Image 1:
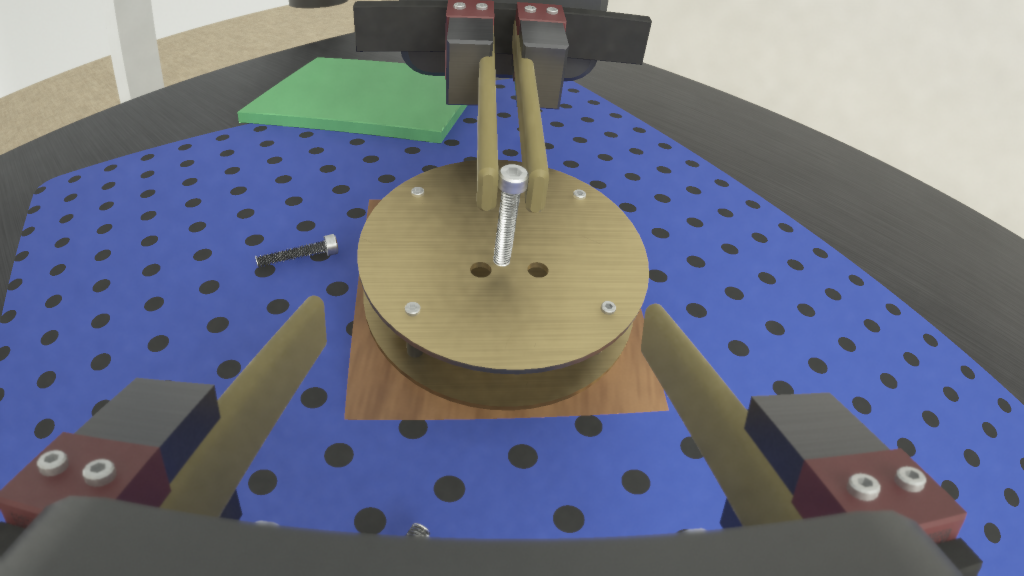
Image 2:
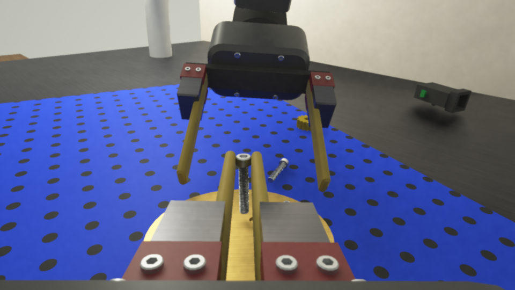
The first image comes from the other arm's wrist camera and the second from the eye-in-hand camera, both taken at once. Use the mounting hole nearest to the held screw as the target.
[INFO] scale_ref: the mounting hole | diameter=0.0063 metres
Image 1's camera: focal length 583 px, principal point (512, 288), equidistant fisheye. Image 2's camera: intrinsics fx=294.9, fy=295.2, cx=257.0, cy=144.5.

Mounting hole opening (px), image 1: (480, 269)
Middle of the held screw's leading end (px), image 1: (501, 261)
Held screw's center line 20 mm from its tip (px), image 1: (509, 206)
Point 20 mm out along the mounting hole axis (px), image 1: (484, 218)
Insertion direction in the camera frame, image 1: [-0.09, 0.66, 0.74]
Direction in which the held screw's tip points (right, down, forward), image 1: [-0.11, 0.68, 0.72]
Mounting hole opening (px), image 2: (255, 219)
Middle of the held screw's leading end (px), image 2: (244, 211)
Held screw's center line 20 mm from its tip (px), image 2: (243, 177)
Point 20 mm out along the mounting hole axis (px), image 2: (255, 185)
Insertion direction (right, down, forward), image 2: [-0.02, 0.95, 0.32]
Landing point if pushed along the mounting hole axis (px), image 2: (244, 219)
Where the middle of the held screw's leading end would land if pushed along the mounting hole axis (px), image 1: (500, 271)

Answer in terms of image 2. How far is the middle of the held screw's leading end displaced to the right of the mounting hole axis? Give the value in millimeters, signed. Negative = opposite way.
-5.8

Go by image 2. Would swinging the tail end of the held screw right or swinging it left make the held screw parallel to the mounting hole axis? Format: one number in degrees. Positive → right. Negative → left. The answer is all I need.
+1

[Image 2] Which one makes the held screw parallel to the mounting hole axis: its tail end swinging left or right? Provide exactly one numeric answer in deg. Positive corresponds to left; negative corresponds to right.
-1

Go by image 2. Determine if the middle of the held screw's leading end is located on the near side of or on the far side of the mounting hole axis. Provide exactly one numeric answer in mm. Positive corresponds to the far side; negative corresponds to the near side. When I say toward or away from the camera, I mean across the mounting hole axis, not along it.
+0.4

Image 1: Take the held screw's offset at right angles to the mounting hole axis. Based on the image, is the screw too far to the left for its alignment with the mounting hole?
No

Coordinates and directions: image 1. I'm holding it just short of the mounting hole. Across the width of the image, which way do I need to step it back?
To the left.
